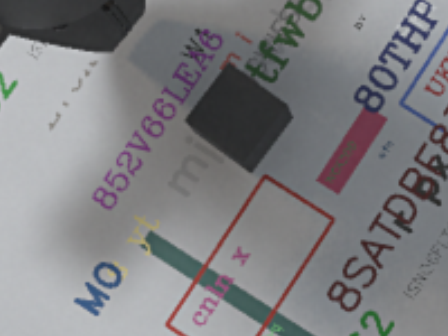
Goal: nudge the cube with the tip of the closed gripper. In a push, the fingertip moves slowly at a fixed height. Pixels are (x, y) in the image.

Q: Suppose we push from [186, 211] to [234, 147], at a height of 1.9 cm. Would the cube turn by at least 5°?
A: Yes
